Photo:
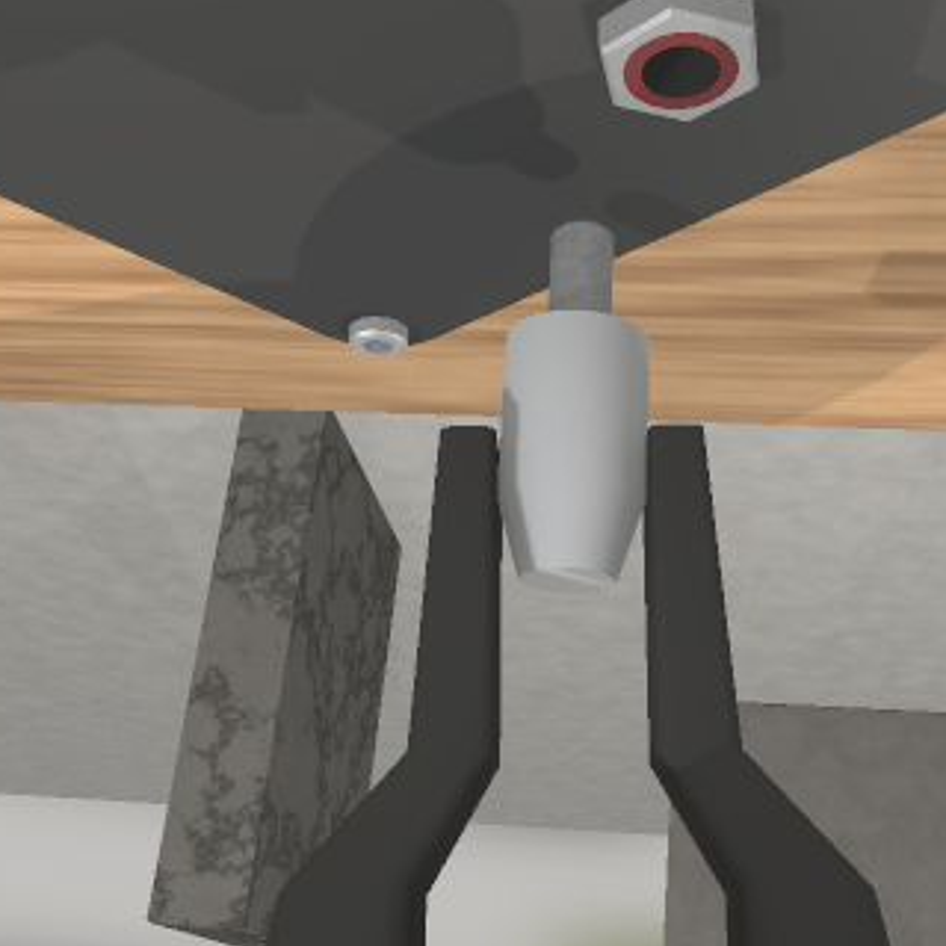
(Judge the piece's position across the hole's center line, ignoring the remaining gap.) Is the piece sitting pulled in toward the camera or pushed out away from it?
Pushed out away from the camera, 18 mm.
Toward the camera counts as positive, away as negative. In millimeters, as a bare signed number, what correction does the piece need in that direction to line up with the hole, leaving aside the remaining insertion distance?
18
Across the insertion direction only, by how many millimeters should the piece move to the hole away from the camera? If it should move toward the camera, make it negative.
-18 mm
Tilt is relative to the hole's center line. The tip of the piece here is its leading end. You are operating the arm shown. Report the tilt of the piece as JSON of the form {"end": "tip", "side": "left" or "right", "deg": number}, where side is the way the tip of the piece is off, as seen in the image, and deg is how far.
{"end": "tip", "side": "right", "deg": 3}
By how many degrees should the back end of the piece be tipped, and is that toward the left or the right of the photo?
3°, toward the right.
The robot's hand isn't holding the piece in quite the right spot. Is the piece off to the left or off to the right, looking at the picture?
It's off to the left.
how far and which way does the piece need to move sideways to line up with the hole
8 mm right
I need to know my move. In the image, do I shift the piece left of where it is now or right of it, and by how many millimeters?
Right of it, 8 mm
